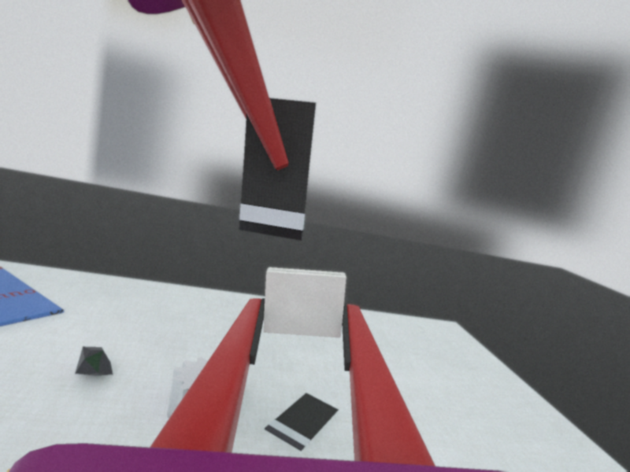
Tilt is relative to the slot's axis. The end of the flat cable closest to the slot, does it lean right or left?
It leans left.
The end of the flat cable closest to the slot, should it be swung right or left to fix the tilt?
It should be swung right.
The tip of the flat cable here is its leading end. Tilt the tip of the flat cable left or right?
Right
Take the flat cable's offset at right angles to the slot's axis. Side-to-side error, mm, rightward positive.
-14.4 mm
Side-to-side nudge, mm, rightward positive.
14.4 mm
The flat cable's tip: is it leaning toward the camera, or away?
away
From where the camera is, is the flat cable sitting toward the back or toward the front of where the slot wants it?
back
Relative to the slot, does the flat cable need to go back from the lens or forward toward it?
Forward toward the lens, 3.6 mm.
